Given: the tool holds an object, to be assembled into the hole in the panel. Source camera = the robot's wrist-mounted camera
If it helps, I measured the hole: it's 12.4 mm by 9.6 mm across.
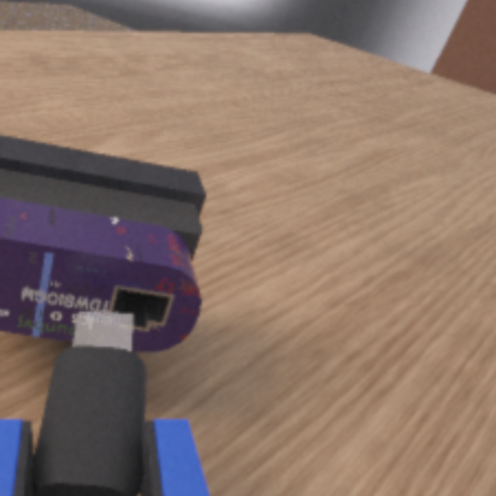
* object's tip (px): [105, 324]
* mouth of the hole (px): [140, 306]
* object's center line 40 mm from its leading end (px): [87, 469]
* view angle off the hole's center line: 34°
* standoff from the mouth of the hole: 10.2 mm
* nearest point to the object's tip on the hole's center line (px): [143, 332]
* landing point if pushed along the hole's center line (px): [104, 298]
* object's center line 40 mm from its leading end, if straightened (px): [111, 466]
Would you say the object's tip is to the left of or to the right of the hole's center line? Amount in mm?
left, 8.0 mm
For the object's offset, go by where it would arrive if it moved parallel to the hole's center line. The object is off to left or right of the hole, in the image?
Left
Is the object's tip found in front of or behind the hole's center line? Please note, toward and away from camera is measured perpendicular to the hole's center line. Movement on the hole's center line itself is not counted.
in front
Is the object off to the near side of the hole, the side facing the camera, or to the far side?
near
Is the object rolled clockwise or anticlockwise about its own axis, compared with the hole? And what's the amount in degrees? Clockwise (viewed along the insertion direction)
anticlockwise, 11°
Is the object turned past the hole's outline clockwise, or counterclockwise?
counterclockwise
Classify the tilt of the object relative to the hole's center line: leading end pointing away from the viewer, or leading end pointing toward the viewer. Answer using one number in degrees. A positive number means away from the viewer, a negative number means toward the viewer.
-1
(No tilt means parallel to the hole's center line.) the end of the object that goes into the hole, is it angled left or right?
right
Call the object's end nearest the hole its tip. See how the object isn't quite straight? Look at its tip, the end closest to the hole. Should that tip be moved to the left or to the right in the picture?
Left
